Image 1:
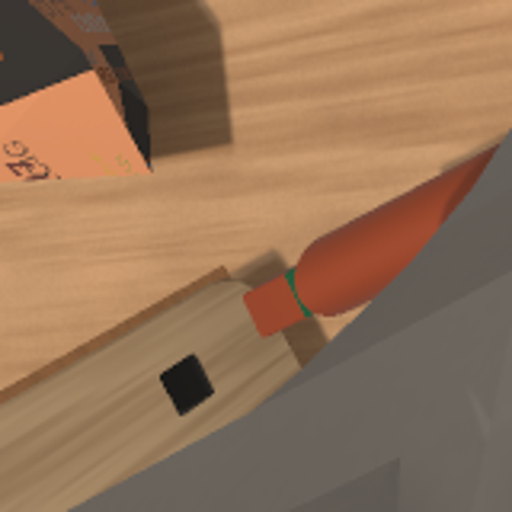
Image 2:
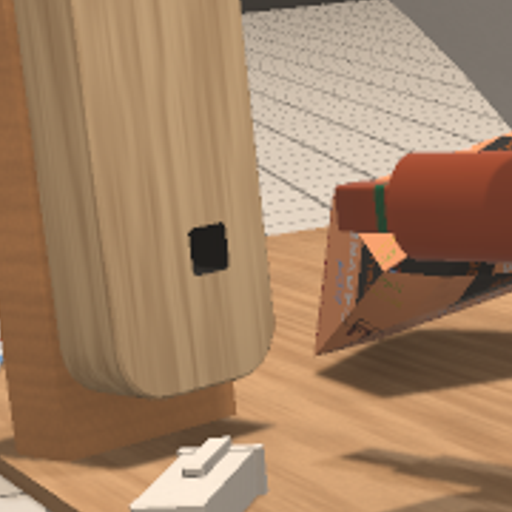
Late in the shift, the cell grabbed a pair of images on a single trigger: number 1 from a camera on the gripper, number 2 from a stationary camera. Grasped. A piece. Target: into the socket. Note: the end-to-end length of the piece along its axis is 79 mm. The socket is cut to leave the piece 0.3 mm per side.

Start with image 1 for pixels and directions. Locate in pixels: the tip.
(267, 307)
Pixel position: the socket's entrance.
(187, 384)
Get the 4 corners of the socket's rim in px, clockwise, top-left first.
(158, 375), (194, 351), (216, 392), (180, 418)
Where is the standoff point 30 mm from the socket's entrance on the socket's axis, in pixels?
(342, 299)
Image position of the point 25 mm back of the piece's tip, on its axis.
(416, 232)
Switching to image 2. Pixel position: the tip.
(352, 206)
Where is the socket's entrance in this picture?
(209, 249)
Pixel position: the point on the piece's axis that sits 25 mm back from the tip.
(490, 207)
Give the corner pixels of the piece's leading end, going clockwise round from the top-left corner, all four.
(332, 186), (367, 179), (372, 225), (337, 232)
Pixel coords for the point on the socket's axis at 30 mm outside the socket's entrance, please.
(361, 258)
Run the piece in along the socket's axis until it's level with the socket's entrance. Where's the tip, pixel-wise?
(227, 201)
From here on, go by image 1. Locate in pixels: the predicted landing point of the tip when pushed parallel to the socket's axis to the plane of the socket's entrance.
(139, 379)
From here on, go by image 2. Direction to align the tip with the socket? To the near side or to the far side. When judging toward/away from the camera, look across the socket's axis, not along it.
near side
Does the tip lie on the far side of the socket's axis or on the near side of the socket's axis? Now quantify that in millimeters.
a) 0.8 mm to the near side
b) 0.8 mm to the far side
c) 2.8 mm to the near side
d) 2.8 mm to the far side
d
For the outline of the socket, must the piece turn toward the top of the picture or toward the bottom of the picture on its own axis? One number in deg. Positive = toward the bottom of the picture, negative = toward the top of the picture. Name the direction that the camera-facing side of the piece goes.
1
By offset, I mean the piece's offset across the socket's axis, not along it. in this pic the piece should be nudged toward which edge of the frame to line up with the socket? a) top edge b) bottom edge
b
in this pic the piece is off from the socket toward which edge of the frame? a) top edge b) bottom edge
a
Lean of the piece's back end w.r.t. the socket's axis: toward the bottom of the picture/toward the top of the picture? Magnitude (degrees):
up, 1°
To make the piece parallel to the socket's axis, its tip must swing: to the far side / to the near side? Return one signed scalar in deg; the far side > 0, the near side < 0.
-2
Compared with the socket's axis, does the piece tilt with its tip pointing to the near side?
no
